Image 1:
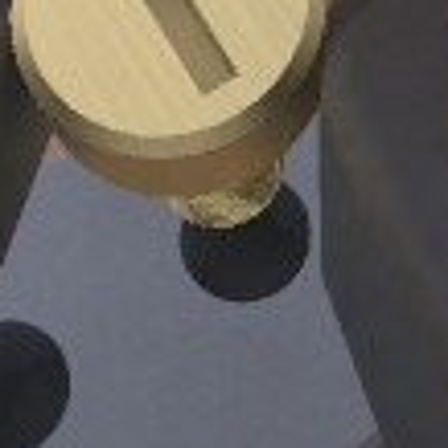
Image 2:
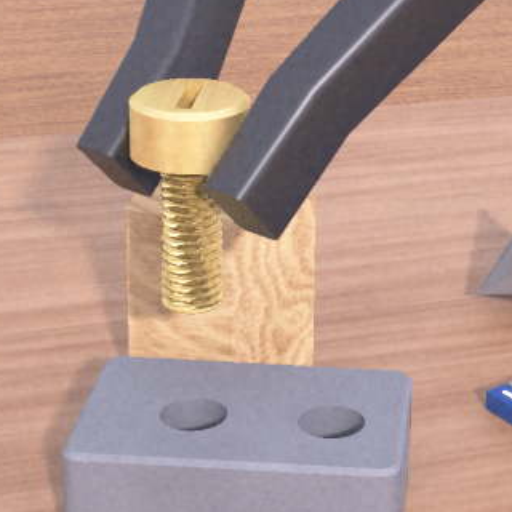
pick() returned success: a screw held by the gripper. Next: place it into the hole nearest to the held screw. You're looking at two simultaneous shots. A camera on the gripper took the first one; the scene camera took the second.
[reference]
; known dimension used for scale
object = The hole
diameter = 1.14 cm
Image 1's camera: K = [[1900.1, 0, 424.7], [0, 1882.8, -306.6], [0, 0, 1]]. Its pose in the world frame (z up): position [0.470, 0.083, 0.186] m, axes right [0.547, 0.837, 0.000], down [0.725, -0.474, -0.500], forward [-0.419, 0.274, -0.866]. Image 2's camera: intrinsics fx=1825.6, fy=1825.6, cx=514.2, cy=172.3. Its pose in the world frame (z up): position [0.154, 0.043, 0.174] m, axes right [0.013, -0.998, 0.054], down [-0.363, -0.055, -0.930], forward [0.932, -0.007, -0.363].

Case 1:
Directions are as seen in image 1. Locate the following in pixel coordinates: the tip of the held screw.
(221, 165)
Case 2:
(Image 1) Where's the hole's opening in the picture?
(245, 235)
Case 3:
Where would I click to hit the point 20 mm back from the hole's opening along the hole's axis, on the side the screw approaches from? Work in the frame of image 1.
(224, 170)
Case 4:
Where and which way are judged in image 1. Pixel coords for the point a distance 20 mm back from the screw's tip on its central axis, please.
(194, 83)
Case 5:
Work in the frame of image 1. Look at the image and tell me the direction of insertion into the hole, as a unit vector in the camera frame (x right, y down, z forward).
[0.00, 0.50, 0.87]
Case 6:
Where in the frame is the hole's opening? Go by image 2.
(193, 414)
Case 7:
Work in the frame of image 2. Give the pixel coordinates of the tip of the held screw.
(192, 302)
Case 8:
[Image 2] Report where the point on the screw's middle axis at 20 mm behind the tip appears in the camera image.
(191, 189)
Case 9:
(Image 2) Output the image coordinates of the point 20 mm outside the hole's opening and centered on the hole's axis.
(192, 307)
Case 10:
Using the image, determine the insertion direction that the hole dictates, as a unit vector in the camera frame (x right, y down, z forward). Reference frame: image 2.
[-0.05, 0.93, 0.36]
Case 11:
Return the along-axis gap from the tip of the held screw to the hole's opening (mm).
21.1
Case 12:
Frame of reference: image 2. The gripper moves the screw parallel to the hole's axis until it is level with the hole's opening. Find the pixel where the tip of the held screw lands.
(193, 414)
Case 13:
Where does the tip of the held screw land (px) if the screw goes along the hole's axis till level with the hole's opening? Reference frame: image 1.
(244, 234)
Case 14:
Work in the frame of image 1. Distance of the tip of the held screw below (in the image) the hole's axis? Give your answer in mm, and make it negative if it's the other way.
-0.1
